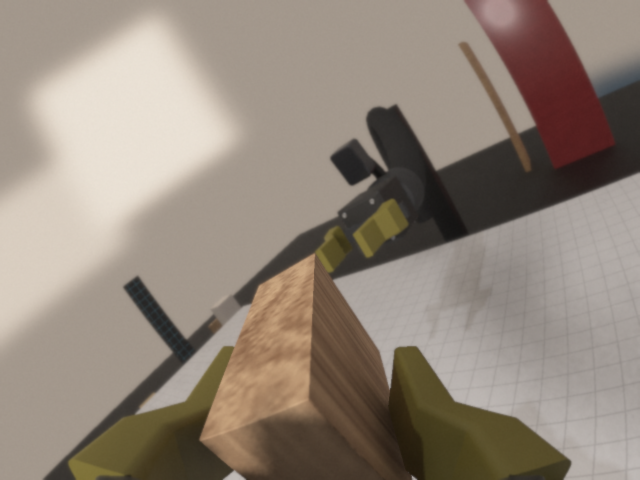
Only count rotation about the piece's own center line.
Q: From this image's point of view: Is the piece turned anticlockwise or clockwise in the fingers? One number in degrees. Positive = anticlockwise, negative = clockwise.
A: 32
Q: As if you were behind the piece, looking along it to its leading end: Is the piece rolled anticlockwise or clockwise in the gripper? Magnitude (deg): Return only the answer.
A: 32° anticlockwise
